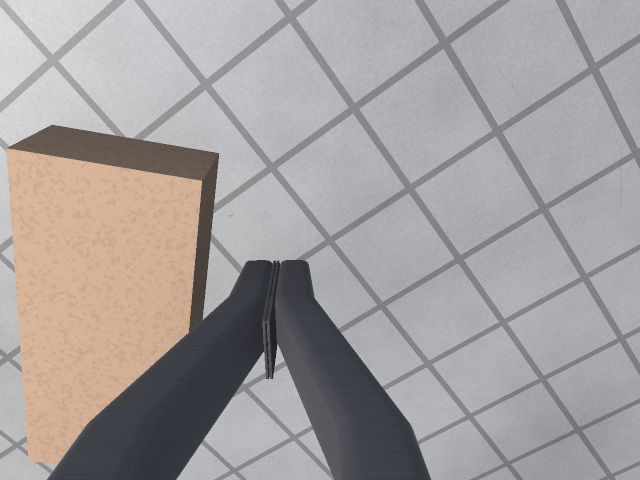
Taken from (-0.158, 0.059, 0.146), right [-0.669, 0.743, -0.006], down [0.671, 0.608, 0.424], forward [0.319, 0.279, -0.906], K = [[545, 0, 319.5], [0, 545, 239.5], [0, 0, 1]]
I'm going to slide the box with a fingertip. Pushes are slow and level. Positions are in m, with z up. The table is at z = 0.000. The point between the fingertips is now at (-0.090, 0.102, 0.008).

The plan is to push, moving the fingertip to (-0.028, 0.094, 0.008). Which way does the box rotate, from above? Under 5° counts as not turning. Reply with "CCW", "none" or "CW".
CW

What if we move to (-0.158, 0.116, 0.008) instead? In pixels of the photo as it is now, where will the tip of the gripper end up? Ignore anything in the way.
(487, 148)
